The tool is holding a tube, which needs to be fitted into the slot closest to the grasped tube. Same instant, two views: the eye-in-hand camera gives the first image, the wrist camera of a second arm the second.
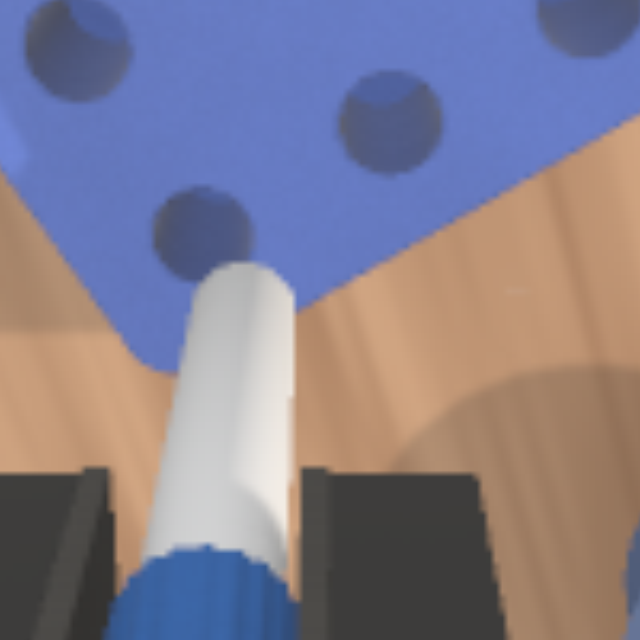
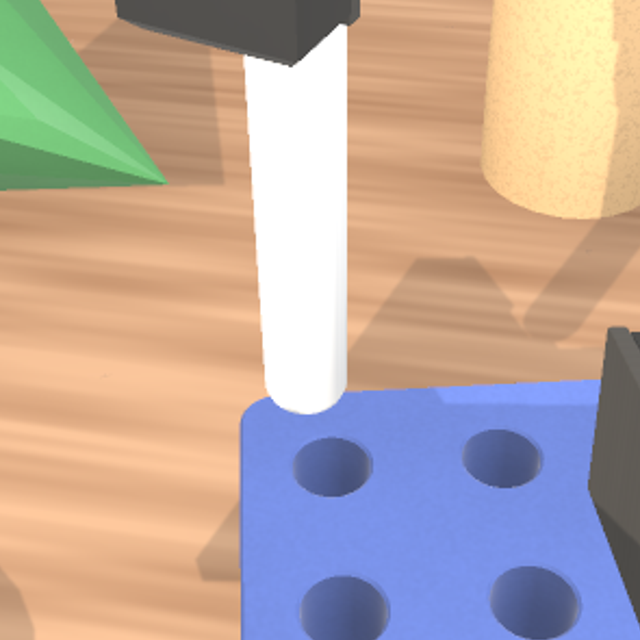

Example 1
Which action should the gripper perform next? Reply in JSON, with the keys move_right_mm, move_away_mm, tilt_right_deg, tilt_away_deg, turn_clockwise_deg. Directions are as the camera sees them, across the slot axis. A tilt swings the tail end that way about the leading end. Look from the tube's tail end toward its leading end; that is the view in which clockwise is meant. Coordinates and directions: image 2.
{"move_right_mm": 2.6, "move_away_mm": 3.7, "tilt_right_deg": 0, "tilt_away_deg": 0, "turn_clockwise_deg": 0}
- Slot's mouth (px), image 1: (202,238)
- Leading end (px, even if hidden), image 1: (244,307)
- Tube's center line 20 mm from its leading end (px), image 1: (232,408)
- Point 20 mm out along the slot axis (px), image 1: (186,318)
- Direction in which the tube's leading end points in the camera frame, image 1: [0.00, -0.43, 0.90]
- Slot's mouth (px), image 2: (331,464)
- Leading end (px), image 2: (306,387)
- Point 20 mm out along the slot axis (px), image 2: (329,338)
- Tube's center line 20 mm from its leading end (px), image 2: (301,236)
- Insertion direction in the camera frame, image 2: [0.02, 0.75, 0.66]
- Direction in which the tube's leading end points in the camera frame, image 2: [0.02, 0.75, 0.66]
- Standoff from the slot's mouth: 16.5 mm
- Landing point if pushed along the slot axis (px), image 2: (309,489)
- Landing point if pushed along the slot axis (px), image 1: (251,243)
